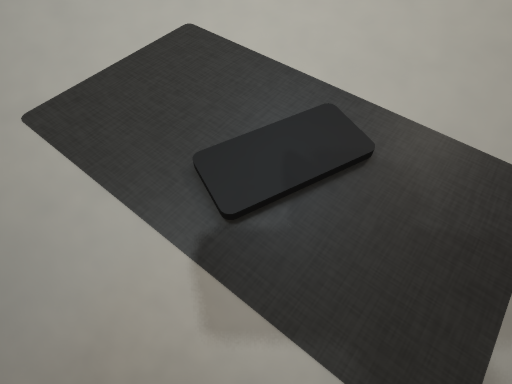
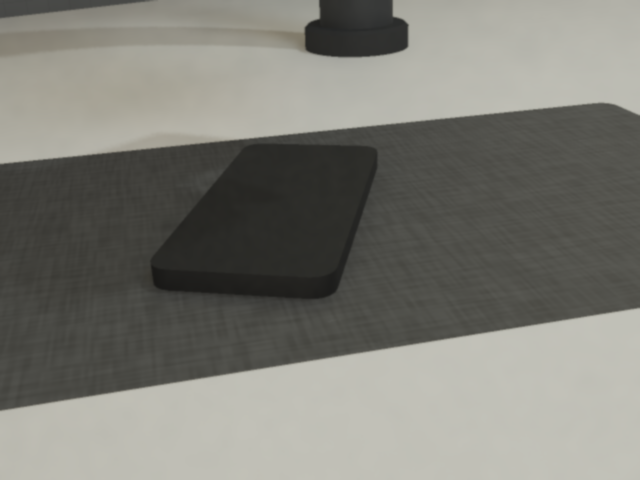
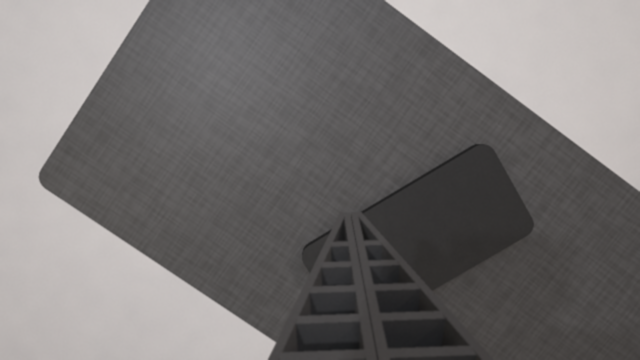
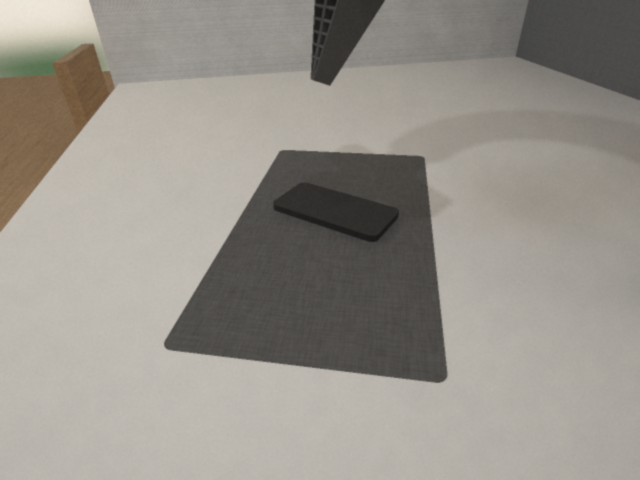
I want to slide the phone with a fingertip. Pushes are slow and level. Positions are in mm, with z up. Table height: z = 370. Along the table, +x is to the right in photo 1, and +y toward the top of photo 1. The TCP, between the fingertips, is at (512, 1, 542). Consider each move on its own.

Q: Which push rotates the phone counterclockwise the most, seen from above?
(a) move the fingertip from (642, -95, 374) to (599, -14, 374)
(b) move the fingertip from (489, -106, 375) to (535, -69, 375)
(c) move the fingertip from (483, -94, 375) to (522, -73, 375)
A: (a)

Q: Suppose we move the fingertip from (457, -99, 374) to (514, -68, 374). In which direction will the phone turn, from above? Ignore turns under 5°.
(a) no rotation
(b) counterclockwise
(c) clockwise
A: a

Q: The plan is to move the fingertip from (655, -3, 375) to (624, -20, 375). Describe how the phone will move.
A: It slides along with almost no turn.

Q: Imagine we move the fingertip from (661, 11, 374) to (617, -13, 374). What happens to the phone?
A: It slides along with almost no turn.

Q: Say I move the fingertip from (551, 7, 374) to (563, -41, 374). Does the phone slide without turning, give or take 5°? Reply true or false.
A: true

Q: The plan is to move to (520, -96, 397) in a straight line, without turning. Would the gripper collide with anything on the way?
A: No

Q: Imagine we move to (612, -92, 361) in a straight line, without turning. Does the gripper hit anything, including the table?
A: Yes.

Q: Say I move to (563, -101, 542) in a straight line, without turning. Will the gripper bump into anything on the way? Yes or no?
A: No

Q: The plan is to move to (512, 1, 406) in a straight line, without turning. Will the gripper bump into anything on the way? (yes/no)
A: no
